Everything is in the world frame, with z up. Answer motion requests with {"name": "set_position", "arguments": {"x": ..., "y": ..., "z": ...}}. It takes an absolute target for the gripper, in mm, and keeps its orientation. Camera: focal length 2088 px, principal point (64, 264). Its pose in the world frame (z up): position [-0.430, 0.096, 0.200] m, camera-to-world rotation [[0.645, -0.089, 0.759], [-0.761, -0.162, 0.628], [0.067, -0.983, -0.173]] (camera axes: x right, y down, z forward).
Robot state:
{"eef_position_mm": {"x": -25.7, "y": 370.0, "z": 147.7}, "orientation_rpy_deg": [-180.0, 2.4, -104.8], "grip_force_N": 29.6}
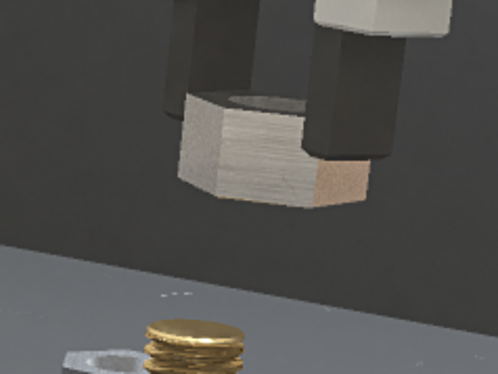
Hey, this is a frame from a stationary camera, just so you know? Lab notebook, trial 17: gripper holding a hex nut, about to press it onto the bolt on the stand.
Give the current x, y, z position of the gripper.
{"x": -25.7, "y": 370.0, "z": 147.7}
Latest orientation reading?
[-180.0, 2.4, -104.8]
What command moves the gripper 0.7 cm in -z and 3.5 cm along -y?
{"name": "set_position", "arguments": {"x": -25.7, "y": 335.0, "z": 140.7}}
